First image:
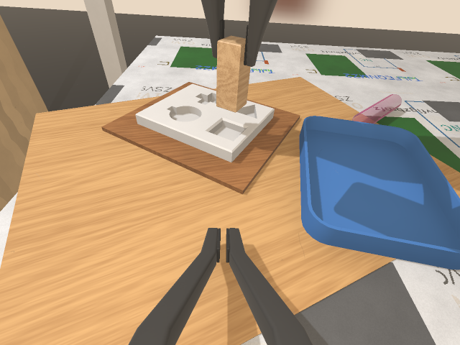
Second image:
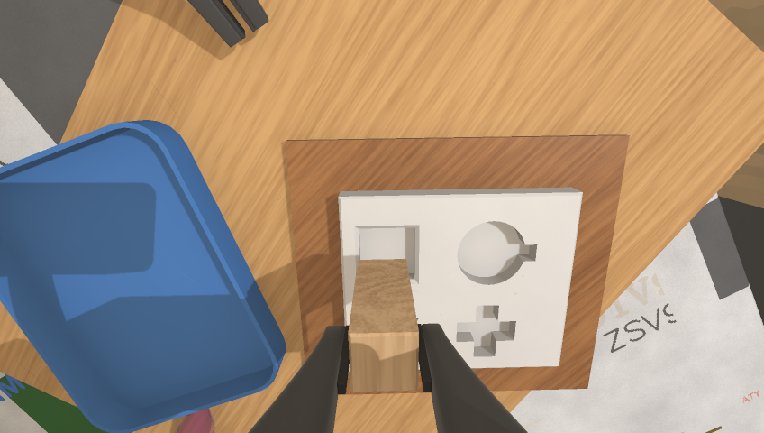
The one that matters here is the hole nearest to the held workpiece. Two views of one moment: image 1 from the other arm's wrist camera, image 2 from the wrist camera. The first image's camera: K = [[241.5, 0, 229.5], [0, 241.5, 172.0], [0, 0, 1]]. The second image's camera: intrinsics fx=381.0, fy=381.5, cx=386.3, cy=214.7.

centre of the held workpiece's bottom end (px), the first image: (231, 105)
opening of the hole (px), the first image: (227, 128)
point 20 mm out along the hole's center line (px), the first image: (228, 110)
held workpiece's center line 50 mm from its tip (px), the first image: (235, 47)
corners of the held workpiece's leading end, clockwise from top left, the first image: (217, 106), (227, 99), (245, 104), (235, 112)
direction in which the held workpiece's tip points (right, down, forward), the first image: [-0.05, 0.74, 0.67]
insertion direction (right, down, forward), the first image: [-0.05, 0.74, 0.67]
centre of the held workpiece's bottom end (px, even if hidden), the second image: (382, 280)
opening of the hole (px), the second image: (387, 255)
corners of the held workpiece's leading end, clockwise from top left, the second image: (359, 260), (404, 259), (404, 299), (361, 300)
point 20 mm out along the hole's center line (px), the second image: (388, 273)
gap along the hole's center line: 25 mm
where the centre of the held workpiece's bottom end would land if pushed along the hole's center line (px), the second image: (382, 257)
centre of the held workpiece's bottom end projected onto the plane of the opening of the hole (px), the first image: (230, 128)

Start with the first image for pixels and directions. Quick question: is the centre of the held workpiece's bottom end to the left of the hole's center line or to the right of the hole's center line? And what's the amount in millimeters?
right, 3 mm

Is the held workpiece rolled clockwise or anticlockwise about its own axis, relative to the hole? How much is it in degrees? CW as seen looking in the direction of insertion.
0°

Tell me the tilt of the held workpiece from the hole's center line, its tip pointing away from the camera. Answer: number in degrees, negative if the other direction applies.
0
